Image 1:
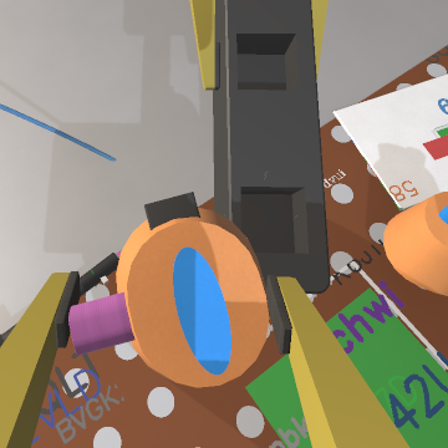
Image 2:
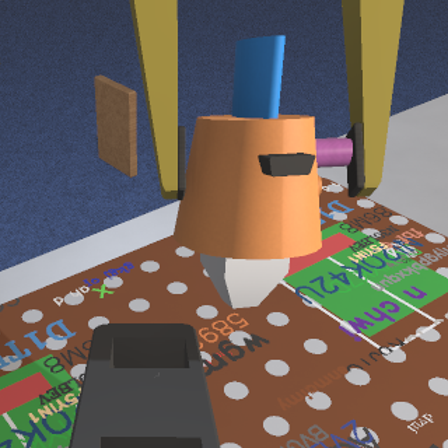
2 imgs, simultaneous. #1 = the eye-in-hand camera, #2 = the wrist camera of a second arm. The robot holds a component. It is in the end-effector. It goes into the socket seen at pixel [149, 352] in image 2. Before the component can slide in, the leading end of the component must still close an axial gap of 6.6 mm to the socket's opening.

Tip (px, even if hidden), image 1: (189, 288)
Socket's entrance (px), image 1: (274, 219)
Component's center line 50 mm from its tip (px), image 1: (196, 300)
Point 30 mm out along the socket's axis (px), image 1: (295, 210)
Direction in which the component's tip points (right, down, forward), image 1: [0.04, 0.26, 0.96]
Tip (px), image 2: (239, 303)
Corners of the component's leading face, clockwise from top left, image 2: (222, 300), (246, 298), (257, 306), (232, 308)
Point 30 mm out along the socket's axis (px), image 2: (149, 242)
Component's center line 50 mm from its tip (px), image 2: (253, 120)
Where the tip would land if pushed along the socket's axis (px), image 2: (238, 324)
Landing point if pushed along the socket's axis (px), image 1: (188, 286)
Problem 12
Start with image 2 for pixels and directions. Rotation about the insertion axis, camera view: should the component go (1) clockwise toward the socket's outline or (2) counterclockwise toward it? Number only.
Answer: 1
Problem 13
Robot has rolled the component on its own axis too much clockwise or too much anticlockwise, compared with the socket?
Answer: anticlockwise
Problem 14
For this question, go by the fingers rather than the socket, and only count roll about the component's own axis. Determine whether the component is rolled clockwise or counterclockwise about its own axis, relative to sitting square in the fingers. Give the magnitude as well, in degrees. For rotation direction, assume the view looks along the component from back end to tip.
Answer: Counterclockwise, 16°
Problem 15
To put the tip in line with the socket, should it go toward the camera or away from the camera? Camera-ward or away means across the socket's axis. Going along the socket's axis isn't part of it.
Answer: Toward
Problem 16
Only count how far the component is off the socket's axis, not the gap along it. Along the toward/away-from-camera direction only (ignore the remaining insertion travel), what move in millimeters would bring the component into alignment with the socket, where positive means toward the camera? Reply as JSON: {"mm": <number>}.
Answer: {"mm": 23.3}
